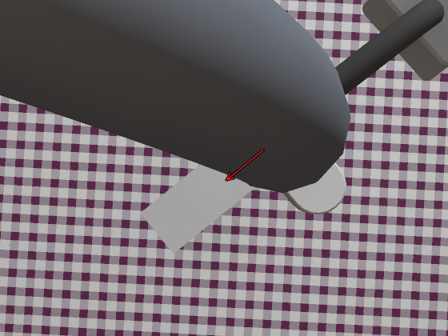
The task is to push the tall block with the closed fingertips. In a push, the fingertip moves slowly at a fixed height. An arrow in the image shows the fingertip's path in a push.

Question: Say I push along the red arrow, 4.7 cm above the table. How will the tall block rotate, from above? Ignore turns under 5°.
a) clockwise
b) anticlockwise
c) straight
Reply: c
